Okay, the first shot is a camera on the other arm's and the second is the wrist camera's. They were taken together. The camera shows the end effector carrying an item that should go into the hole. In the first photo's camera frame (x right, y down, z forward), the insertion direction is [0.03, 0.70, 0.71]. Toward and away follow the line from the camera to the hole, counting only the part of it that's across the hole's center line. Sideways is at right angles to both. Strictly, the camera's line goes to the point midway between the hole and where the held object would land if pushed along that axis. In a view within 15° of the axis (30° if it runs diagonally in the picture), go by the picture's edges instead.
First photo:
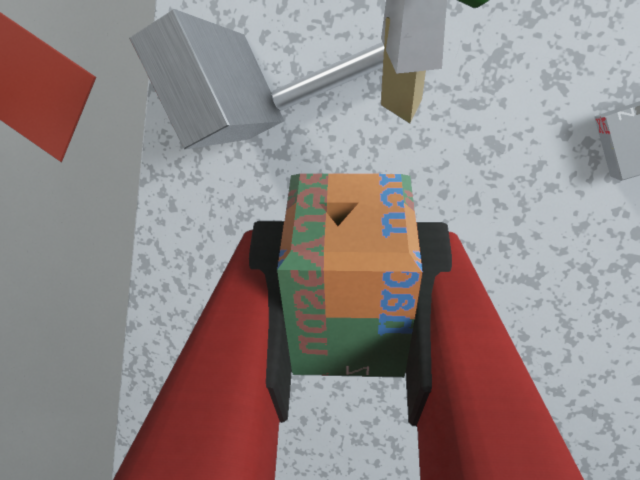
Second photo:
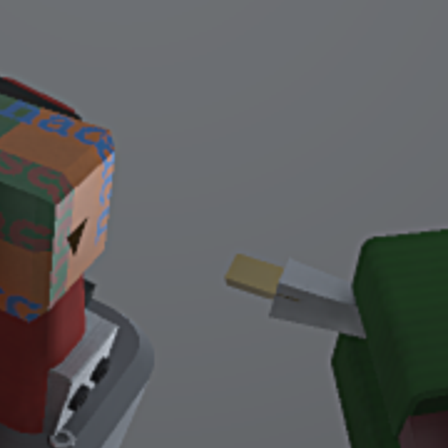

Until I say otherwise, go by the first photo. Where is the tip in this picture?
[404, 110]
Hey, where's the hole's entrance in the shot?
[338, 210]
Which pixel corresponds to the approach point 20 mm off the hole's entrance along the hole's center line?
[336, 66]
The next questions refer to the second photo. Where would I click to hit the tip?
[229, 271]
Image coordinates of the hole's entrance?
[76, 236]
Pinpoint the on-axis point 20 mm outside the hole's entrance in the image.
[240, 292]
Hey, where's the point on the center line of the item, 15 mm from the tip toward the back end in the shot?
[350, 309]
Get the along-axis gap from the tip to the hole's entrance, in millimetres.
16.8 mm
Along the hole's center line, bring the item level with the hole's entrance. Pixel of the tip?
[101, 229]
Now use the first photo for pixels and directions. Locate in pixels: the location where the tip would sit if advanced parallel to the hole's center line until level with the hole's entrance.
[392, 227]
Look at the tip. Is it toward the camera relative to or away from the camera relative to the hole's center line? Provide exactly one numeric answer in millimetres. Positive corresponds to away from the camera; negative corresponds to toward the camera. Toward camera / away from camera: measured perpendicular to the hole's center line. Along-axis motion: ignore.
-2.9
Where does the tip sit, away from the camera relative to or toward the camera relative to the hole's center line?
Toward
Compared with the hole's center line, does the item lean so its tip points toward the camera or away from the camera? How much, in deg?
Away, 2°
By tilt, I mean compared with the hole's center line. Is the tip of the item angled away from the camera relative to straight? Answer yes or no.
yes
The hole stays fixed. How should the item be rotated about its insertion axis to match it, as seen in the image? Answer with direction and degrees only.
clockwise 10 degrees
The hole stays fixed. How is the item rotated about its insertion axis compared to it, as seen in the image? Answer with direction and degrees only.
counterclockwise 10 degrees
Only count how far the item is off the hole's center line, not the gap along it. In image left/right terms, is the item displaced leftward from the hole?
No
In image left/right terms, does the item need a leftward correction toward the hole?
Yes
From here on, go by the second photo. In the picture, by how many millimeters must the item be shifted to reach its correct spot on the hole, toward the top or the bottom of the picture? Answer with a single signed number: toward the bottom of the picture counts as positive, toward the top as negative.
+1.9 mm
